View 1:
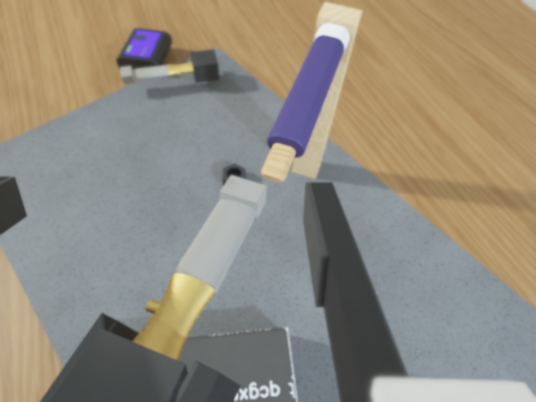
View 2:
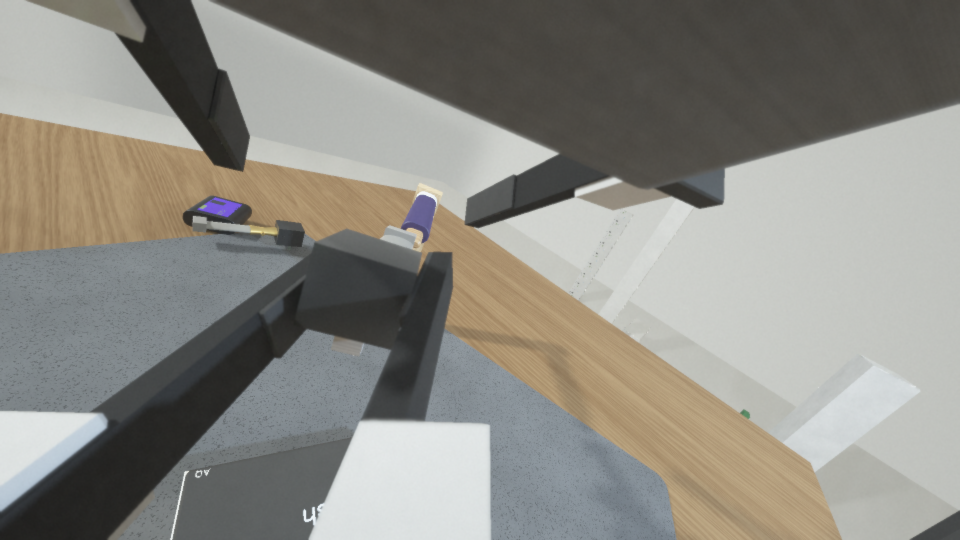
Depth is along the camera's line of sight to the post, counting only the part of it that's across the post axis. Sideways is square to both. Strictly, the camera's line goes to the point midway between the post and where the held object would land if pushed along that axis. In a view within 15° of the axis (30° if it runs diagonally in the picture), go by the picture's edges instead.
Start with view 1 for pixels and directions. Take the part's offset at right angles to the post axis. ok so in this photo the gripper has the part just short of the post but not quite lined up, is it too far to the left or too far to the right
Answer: too far to the left
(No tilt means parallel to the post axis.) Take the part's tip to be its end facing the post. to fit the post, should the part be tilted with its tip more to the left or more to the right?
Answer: left
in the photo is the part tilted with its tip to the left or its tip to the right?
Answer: right
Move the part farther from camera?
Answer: Yes
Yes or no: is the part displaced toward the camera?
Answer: Yes
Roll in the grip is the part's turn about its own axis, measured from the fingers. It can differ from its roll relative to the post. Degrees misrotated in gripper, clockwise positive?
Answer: +19°
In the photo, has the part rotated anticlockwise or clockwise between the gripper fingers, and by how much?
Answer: It has rotated 19° clockwise between the fingers.
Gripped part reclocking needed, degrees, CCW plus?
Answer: +19°
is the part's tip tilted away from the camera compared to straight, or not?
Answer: yes
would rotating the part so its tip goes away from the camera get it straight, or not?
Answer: no
